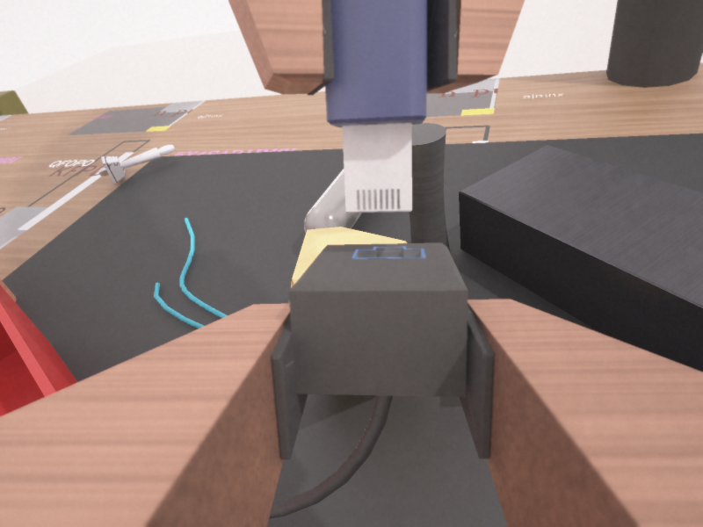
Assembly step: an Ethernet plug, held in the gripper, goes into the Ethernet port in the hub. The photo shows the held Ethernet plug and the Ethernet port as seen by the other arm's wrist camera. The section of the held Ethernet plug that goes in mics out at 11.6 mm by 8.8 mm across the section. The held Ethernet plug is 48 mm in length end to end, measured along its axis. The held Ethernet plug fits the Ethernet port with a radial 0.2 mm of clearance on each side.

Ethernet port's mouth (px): x=388, y=253
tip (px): x=379, y=210
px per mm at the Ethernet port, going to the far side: 1.1
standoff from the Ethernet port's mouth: 8.0 mm
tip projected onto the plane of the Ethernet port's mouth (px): x=380, y=252

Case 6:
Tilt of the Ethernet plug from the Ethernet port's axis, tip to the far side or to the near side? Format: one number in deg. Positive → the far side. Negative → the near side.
0

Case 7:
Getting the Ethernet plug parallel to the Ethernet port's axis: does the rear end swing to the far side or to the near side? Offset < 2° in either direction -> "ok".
ok

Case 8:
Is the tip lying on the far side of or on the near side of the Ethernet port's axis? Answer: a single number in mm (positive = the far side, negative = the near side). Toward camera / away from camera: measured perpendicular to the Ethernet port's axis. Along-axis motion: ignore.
+0.8

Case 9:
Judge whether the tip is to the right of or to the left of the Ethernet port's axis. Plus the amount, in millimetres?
left, 1.5 mm

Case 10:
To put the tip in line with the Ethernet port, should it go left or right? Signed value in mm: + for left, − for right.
-1.5

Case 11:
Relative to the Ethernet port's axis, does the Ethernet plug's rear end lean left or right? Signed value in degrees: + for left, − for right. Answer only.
0
